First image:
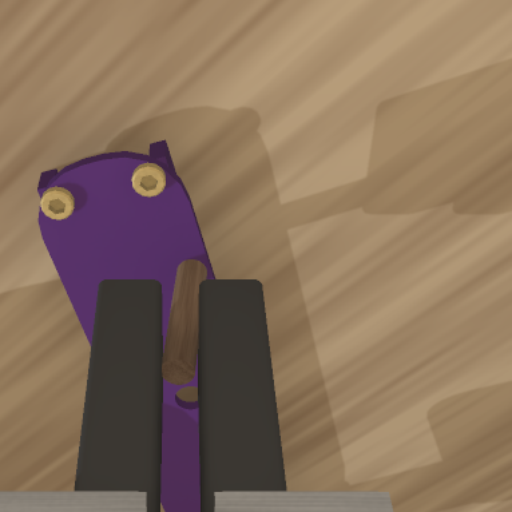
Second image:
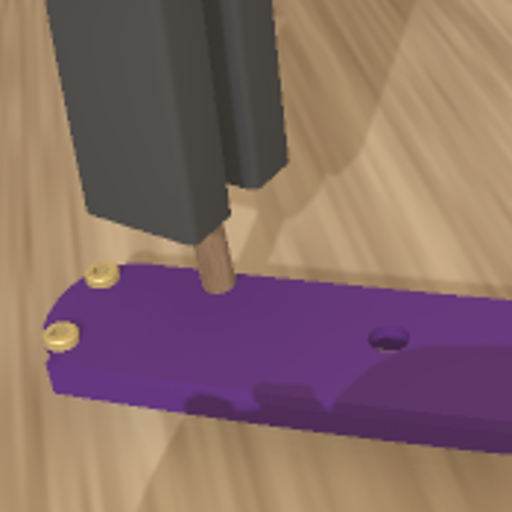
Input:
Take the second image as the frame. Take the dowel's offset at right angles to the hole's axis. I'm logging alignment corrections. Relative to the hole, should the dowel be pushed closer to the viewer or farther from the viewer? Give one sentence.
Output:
It should be pushed closer to the viewer.
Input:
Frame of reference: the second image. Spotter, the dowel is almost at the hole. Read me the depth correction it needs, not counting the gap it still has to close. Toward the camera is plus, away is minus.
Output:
+18.9 mm
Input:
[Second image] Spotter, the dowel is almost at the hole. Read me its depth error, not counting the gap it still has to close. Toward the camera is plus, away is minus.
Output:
-18.9 mm
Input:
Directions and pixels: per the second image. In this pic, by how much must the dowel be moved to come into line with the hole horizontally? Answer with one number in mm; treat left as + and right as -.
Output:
-26.1 mm
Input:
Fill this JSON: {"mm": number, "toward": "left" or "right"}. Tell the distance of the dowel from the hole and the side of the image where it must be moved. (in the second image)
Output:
{"mm": 26.1, "toward": "right"}
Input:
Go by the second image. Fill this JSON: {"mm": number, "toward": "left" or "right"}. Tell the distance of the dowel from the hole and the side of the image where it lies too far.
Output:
{"mm": 26.1, "toward": "left"}
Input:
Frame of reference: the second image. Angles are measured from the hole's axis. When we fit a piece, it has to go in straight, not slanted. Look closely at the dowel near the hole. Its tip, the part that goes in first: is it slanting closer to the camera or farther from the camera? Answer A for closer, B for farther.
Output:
B
